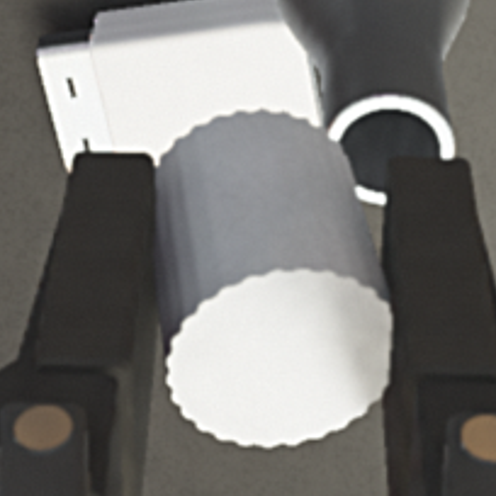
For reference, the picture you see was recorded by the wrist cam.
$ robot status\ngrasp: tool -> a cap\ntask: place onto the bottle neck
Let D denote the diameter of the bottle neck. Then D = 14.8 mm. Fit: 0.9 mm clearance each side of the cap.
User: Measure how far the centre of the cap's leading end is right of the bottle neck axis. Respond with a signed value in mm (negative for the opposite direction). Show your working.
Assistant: Leading end at (248, 192), bottle neck at (389, 151)
Gap along the axis ≈ 12.0 mm
Pushed straight on, it lands at (250, 126)
Its miss has a component of 137.6 px left
Scale that way ≈ 8.87 px/mm
Offset = 137.6 / 8.87 = 15.5 mm
Answer: -15.5

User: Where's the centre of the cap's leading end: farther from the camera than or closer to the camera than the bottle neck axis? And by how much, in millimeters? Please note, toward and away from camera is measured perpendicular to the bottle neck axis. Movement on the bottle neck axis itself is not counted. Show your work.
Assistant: Leading end at (248, 192), bottle neck at (389, 151)
Gap along the axis ≈ 12.0 mm
Pushed straight on, it lands at (250, 126)
Its miss has a component of 28.0 px closer to the camera
Scale that way ≈ 7.38 px/mm
Offset = 28.0 / 7.38 = 3.8 mm
Answer: closer, 3.8 mm

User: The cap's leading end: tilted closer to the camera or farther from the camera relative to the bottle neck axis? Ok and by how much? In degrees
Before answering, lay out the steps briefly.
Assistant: If it were straight, the cap would be seen about 37° from end-on
It's seen about 41° from end-on
Its tail end leans 41 - 37 = 4° farther from the camera, so its leading end points closer to the camera
Answer: closer, 4 degrees

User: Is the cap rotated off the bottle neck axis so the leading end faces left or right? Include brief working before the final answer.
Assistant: Leading end at (248, 192)
20 mm back along its center line: (278, 329)
If it were straight, that would be at (244, 321)
The difference has a component of 33.9 px right
At about 10.5 px/mm, that's 33.9 / 10.5 = 3.2 mm
Its tail end leans asin(3.2 / 20) = 9° that way, so its leading end points left
Answer: left
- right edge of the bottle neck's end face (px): (454, 149)
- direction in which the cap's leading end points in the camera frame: [-0.14, -0.46, 0.87]
